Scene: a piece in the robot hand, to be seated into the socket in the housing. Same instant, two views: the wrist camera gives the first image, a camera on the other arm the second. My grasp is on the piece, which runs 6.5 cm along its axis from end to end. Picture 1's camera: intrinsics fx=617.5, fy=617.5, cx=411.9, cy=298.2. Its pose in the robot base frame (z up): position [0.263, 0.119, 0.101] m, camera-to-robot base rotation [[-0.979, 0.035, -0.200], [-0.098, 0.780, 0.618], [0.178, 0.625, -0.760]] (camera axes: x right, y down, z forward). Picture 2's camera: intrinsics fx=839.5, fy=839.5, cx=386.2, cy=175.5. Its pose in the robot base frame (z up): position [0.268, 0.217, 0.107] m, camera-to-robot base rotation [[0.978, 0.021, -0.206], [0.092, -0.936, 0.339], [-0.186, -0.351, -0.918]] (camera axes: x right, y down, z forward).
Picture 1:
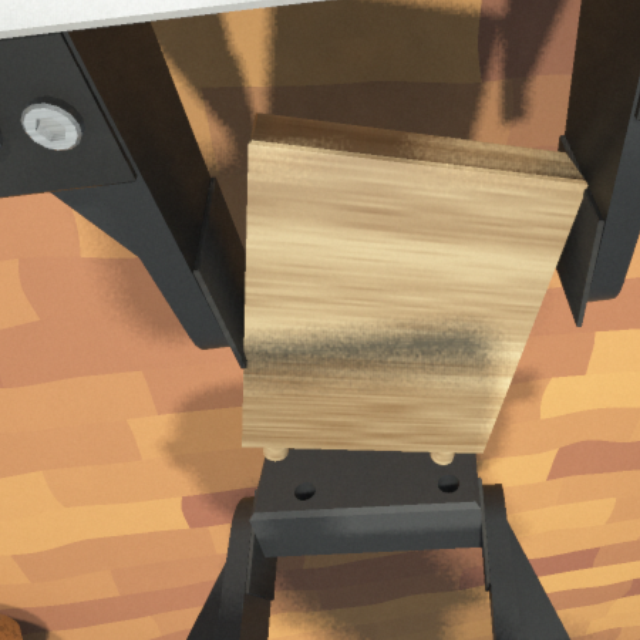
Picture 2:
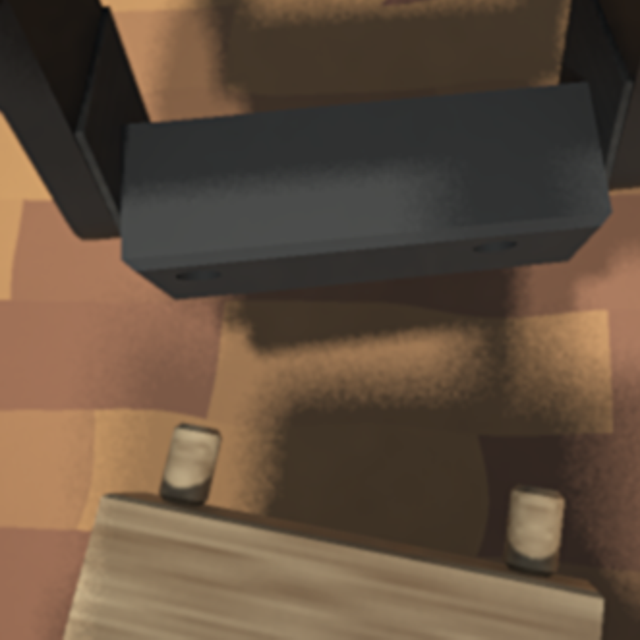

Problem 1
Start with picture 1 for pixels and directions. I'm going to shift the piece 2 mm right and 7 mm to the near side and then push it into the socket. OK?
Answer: Not yet. That move goes the wrong way. Swing the piece's back end 15° left and 4° to the far side, pivoting on its leading end. Twist it 7° clockwise, as seen from its back end. Shift the piece 2 mm right and 7 mm to the far side. Then guide it straight in.
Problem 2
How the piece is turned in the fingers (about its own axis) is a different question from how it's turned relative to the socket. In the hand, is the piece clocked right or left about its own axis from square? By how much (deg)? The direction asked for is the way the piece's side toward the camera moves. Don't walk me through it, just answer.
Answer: Right, 1°
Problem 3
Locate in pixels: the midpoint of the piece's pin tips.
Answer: [360, 455]
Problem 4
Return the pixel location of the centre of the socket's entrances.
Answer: [376, 487]
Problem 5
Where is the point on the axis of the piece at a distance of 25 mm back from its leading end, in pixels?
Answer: [379, 363]
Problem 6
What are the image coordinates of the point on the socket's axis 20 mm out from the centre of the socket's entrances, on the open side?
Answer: [363, 427]
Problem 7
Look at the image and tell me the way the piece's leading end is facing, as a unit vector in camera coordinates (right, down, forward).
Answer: [-0.18, 0.78, 0.60]
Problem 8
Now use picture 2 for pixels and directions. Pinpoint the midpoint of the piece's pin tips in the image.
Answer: [363, 455]
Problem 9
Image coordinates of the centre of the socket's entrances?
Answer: [347, 261]
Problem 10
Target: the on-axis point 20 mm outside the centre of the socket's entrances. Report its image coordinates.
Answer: [364, 452]
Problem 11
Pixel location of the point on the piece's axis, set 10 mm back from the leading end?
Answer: [343, 571]
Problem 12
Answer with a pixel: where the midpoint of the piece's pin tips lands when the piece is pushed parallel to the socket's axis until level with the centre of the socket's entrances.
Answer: [345, 245]
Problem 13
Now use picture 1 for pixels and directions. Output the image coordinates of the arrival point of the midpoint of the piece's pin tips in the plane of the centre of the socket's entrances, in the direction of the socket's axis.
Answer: [374, 516]
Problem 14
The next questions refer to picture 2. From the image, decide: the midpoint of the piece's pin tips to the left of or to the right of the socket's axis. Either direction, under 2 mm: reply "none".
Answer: none
